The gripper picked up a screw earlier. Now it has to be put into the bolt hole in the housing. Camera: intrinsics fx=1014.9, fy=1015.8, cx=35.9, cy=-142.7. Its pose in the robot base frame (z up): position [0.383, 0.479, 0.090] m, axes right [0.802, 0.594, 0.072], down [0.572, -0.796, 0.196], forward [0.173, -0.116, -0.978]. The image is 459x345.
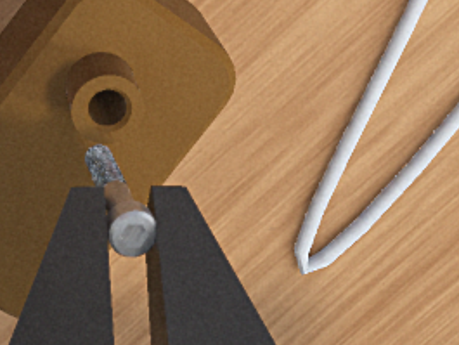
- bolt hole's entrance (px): (108, 109)
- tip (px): (98, 156)
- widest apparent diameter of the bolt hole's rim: 39 px
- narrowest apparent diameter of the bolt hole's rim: 36 px
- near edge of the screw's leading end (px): (94, 144)
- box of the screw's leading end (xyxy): [84, 143, 111, 169]
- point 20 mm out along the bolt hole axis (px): (138, 205)
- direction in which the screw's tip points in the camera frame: [-0.15, -0.16, 0.98]
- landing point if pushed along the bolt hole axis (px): (93, 139)
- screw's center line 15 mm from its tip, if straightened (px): (119, 234)
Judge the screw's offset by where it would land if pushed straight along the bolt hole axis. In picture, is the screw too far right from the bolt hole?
No
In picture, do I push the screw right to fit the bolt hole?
Yes
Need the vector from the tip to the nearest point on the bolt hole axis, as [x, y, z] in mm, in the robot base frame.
[-0.8, 3.8, 0.0]
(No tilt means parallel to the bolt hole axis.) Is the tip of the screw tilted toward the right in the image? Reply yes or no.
no
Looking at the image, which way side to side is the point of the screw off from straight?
Left
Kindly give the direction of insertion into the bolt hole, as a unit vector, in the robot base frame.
[0.00, 0.00, -1.00]
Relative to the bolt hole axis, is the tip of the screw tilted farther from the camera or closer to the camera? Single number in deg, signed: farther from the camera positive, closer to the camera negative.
0.6
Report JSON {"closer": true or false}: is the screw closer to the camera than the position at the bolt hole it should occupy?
{"closer": false}
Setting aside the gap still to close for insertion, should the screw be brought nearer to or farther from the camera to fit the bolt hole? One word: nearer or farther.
nearer
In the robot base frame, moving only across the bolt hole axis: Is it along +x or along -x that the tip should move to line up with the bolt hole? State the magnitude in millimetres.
-x, 1 mm
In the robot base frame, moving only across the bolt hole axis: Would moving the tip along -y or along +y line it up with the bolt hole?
+y
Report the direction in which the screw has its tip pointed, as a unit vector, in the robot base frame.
[-0.04, -0.07, -1.00]
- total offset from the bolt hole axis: 4 mm
